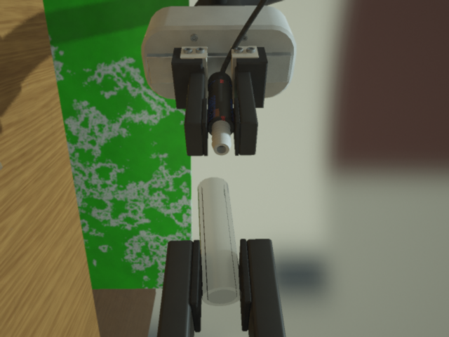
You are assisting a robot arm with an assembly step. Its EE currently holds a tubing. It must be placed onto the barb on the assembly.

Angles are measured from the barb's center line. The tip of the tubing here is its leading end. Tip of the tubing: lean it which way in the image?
Right
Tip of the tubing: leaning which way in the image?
Left
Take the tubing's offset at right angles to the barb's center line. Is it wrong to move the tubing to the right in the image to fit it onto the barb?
No
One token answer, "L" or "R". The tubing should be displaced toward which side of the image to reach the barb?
R
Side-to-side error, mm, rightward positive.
-4 mm
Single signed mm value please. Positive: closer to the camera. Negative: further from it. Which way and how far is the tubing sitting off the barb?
-4
